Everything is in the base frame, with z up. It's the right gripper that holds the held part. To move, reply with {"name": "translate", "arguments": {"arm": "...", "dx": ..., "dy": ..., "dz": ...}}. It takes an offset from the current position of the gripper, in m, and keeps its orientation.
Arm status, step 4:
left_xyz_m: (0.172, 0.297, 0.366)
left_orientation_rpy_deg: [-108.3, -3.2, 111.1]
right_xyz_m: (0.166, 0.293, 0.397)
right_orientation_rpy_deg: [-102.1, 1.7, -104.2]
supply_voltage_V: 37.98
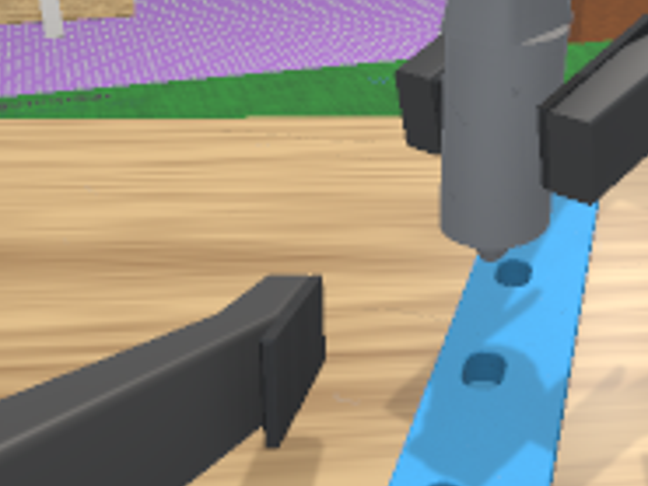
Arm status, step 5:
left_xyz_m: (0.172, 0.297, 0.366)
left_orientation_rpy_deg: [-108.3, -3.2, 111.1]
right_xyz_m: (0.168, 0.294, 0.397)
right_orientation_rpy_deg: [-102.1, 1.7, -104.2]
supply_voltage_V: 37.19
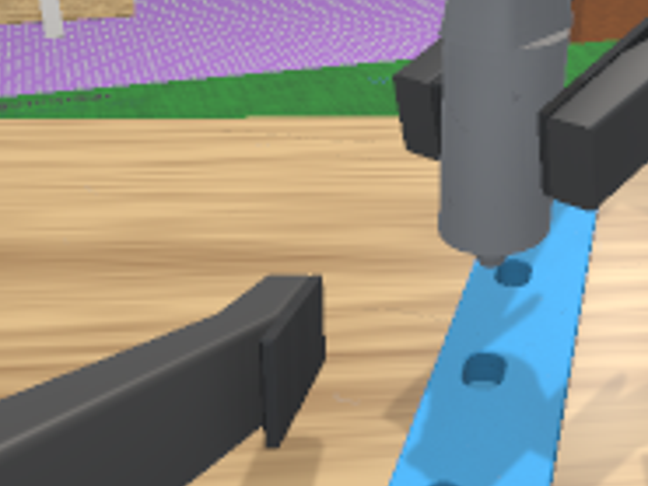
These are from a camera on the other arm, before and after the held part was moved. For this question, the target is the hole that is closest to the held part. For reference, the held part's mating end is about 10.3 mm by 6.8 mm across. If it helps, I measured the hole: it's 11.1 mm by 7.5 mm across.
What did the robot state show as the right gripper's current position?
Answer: (0.168, 0.294, 0.397)

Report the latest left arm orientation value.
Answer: [-108.3, -3.2, 111.1]
